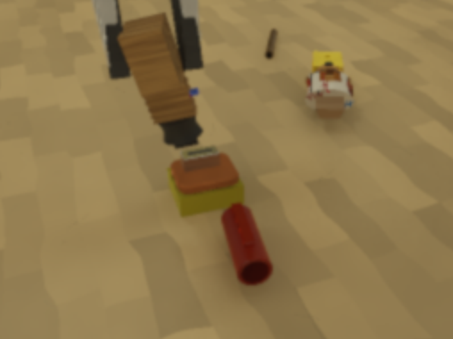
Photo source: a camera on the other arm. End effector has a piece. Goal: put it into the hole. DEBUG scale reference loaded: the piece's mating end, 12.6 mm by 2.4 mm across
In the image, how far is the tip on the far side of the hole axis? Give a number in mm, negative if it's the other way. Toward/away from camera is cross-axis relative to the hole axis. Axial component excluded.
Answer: -1.2
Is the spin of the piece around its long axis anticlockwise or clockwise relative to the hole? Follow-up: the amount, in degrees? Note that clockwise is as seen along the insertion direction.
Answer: Unclear from this view: probably between 30° clockwise and 4° anticlockwise. I'd look again from closer, or from another side.
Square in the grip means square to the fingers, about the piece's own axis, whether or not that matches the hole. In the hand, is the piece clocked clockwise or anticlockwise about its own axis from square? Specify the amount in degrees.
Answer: Hard to tell from this view: somewhere between 42° clockwise and 8° clockwise. A closer look or another angle would help.
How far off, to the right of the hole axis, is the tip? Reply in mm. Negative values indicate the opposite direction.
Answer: -6.2
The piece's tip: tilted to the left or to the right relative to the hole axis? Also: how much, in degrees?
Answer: 13° right
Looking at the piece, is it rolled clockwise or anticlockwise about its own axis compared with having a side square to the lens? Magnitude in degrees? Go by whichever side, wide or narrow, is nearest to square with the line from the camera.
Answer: Hard to tell from this view: probably between 36° clockwise and 2° clockwise. I'd look again from closer, or from another side.
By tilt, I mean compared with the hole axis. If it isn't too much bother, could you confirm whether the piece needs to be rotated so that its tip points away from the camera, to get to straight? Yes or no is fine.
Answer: No
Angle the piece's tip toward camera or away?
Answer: toward
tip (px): (187, 145)
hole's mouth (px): (199, 151)
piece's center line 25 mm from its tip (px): (171, 104)
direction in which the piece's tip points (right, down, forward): [0.21, 0.76, 0.61]
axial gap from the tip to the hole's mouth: 4.9 mm
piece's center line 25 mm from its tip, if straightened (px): (183, 101)
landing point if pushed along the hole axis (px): (187, 153)
